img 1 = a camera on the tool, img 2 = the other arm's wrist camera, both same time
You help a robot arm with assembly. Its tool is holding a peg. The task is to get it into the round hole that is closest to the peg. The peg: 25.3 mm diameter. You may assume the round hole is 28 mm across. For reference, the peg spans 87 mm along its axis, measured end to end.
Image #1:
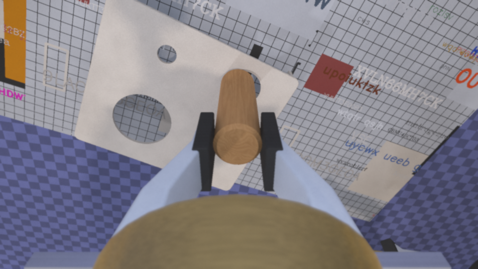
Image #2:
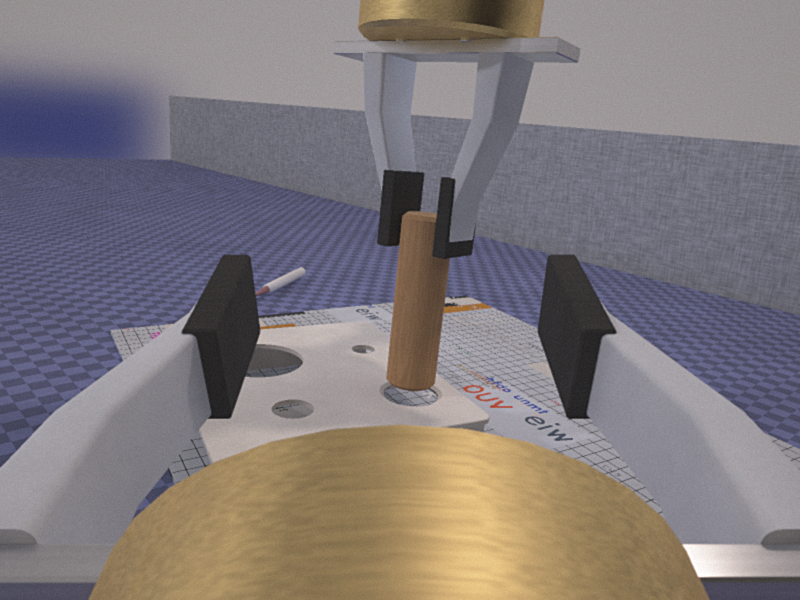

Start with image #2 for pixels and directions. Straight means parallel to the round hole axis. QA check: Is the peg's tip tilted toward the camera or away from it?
The tip is tilted 3° toward the camera.
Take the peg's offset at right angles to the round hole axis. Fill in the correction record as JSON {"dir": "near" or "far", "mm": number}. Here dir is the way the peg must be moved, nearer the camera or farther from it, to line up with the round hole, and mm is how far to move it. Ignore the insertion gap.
{"dir": "near", "mm": 6.3}
